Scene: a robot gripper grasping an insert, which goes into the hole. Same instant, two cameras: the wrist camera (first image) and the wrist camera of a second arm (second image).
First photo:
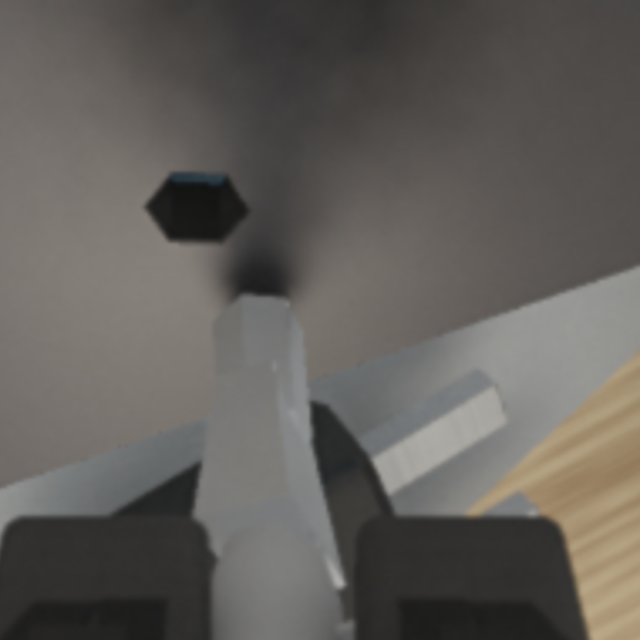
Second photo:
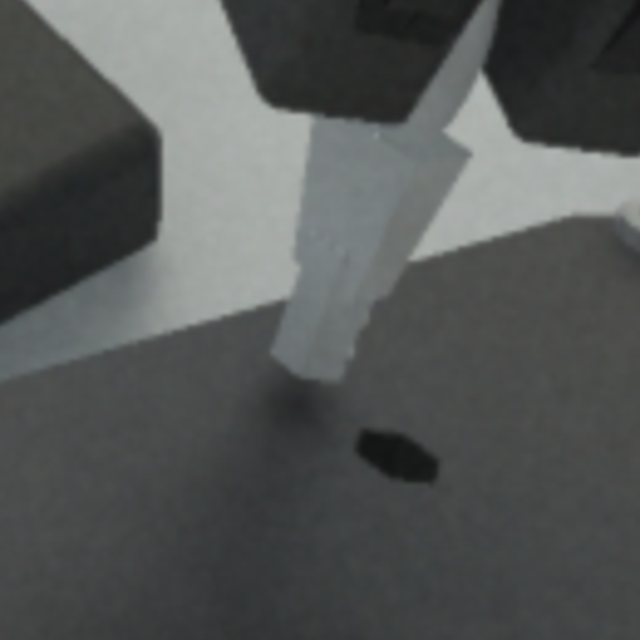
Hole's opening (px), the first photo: (197, 208)
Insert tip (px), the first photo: (257, 323)
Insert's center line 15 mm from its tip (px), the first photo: (268, 513)
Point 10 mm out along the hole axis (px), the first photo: (194, 327)
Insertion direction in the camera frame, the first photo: [-0.02, -0.71, 0.71]
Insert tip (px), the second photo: (310, 360)
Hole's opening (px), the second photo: (397, 456)
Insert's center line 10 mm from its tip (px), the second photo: (356, 229)
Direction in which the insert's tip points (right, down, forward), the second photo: [-0.27, 0.86, 0.43]
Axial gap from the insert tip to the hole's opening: 1.7 mm
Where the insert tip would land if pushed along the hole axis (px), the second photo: (302, 381)
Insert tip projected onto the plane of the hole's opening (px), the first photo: (257, 304)
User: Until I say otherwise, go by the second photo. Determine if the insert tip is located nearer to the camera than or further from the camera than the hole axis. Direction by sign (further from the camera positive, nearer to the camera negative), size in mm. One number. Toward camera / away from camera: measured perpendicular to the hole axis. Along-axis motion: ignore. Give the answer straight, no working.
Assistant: 4.4
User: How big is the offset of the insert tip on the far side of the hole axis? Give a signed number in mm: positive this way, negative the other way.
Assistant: 4.4
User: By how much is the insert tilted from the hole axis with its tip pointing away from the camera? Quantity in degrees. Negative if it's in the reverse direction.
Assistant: 1
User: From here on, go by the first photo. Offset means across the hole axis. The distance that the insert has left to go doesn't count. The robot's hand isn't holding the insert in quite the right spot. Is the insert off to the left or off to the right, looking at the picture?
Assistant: It's off to the right.
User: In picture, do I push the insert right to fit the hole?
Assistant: No
